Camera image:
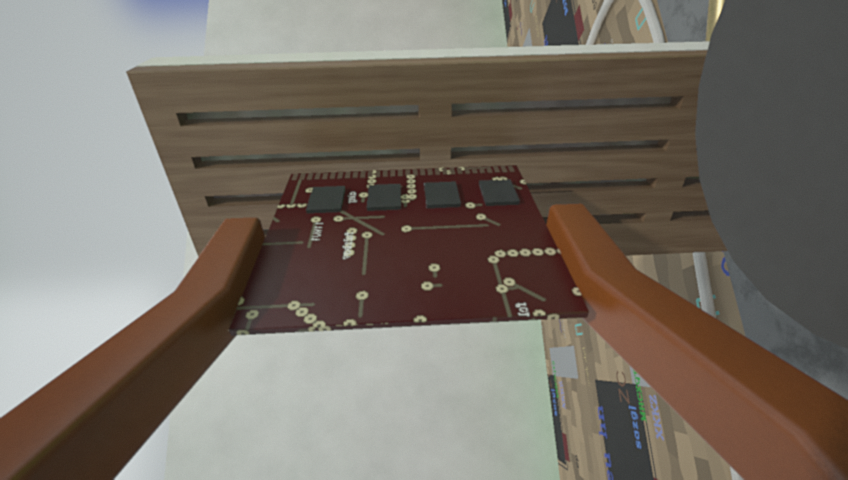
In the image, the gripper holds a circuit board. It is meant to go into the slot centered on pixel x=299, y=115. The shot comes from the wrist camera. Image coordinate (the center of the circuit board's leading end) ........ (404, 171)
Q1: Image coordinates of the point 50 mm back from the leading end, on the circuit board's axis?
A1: (410, 300)
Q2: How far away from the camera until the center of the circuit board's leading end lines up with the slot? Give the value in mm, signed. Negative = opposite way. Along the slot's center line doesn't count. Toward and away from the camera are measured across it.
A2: -6
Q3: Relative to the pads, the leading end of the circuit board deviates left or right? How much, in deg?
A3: 0.0°
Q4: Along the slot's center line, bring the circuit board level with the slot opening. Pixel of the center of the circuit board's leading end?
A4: (404, 161)
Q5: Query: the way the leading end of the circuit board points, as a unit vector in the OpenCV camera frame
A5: [-0.06, -0.59, 0.80]
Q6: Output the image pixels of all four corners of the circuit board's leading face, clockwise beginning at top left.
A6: (294, 173), (512, 164), (512, 169), (296, 178)
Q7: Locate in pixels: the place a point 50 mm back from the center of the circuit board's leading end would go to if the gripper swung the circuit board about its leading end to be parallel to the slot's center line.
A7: (410, 294)
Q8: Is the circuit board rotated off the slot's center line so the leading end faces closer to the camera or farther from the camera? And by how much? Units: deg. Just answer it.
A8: closer, 1.6°
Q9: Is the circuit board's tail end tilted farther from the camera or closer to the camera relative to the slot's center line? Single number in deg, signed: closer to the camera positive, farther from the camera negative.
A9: -1.6
